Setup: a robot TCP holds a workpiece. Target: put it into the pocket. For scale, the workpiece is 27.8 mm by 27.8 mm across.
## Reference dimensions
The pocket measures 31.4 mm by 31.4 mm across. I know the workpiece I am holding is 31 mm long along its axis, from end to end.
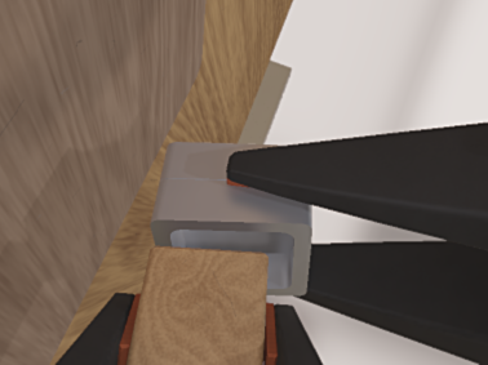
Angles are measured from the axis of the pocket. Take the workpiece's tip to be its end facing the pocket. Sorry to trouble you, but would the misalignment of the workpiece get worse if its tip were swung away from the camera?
No
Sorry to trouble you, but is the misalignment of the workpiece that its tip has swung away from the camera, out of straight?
No
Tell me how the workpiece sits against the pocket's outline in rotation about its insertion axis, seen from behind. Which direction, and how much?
Clockwise, 3.8 degrees
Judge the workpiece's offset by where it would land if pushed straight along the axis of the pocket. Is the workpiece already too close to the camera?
Yes
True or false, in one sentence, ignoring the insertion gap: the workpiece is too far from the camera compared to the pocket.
False, it is not too far from the camera.
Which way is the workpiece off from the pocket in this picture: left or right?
left
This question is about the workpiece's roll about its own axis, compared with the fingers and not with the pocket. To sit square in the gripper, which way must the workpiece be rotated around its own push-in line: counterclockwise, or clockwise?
It must be rotated clockwise, by 3.4 degrees.
